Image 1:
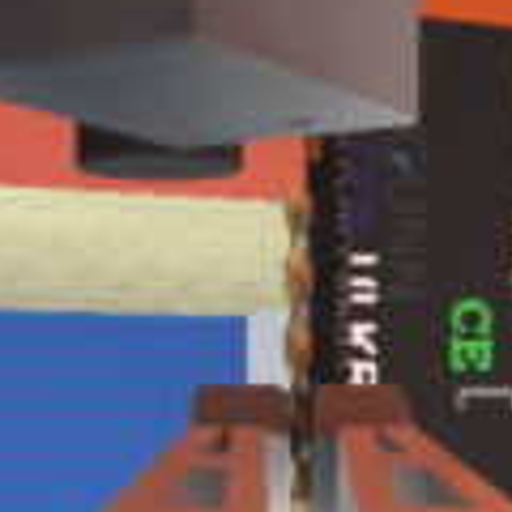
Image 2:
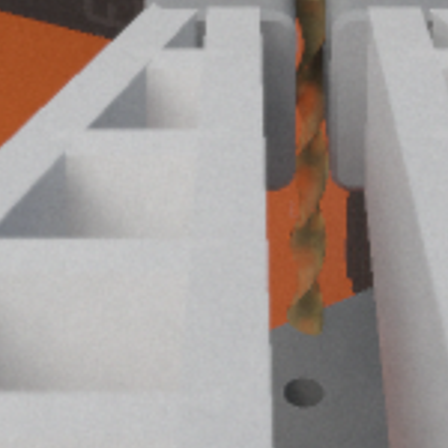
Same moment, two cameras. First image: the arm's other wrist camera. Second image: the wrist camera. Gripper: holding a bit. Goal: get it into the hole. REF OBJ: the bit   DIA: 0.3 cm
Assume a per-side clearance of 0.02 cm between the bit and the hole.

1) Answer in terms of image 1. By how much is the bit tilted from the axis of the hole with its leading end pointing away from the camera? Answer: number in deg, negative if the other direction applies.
0.0

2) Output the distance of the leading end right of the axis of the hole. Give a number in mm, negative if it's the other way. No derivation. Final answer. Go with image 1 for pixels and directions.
0

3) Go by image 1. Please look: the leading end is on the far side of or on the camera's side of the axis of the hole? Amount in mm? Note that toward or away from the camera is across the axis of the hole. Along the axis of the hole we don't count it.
0 mm
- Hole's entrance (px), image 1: (297, 122)
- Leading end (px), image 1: (297, 191)
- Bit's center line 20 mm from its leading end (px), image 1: (296, 380)
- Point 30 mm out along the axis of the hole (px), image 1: (297, 405)
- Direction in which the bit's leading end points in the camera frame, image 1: [0.00, -1.00, -0.04]
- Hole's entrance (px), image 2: (303, 392)
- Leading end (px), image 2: (305, 326)
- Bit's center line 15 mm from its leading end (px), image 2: (308, 180)
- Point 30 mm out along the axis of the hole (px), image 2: (309, 99)
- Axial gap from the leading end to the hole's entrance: 7 mm
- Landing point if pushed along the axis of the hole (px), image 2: (303, 392)
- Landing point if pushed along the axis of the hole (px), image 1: (297, 122)

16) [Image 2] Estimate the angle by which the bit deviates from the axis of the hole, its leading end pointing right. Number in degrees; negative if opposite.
-0.1
